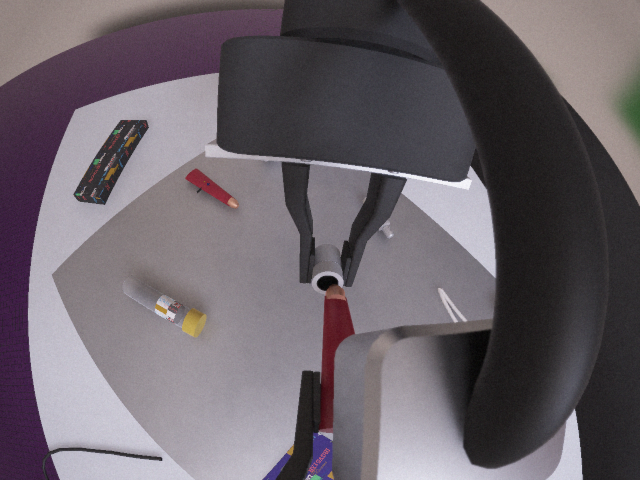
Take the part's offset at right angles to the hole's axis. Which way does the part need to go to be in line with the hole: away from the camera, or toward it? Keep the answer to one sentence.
It needs to go toward the camera.
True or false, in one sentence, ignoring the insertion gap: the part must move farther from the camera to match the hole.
False, it must not move farther from the camera.
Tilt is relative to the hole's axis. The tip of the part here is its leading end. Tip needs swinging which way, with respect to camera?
Toward the camera.
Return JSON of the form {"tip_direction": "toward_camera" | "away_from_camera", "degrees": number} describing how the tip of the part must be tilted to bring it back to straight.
{"tip_direction": "toward_camera", "degrees": 4}
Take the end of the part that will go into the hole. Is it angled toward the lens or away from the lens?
Away from the lens
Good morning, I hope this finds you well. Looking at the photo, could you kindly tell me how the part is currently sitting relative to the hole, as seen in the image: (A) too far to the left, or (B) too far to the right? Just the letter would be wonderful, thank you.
B
